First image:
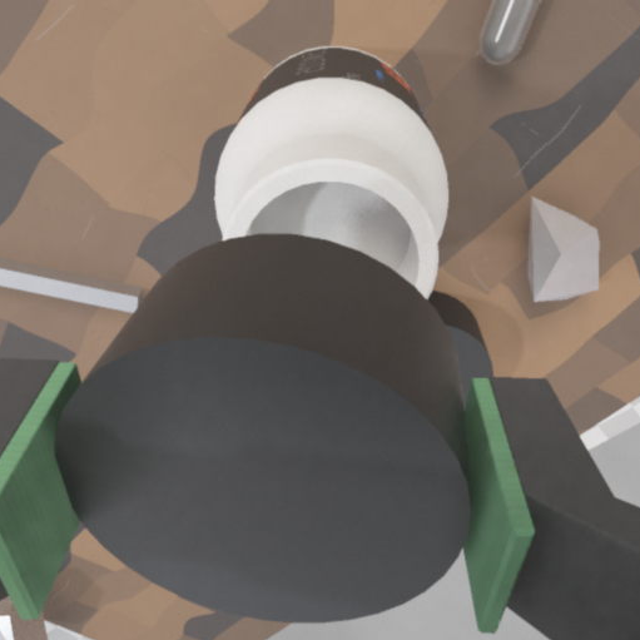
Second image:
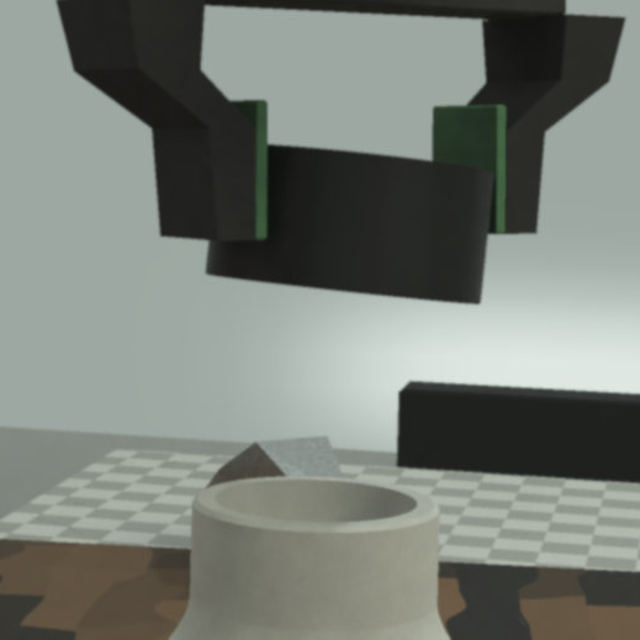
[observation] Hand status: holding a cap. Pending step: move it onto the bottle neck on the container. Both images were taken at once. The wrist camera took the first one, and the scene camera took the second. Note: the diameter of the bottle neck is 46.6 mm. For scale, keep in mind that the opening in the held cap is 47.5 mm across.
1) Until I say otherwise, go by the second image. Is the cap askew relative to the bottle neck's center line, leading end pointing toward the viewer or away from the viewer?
toward
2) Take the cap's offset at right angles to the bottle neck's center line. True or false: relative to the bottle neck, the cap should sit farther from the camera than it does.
False
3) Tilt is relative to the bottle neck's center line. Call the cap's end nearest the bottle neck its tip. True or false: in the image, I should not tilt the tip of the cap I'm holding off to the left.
True
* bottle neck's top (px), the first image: [329, 268]
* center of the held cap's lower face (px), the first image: [294, 383]
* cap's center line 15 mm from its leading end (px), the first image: [274, 451]
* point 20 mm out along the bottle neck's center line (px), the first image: [328, 317]
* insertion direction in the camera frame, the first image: [0.00, -0.56, 0.83]
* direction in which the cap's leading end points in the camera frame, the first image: [0.12, -0.57, 0.81]
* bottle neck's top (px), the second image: [315, 499]
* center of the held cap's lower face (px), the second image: [342, 289]
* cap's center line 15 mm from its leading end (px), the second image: [350, 210]
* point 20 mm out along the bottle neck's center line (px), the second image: [318, 394]
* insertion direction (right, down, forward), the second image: [-0.02, 1.00, 0.04]
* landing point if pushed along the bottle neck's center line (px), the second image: [337, 497]
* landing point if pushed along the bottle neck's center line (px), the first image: [305, 267]
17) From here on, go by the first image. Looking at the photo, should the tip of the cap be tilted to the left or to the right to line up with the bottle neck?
To the left.
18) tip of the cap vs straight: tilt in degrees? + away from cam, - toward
-2°
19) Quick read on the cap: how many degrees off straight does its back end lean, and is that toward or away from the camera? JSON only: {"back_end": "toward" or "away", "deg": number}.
{"back_end": "away", "deg": 2}
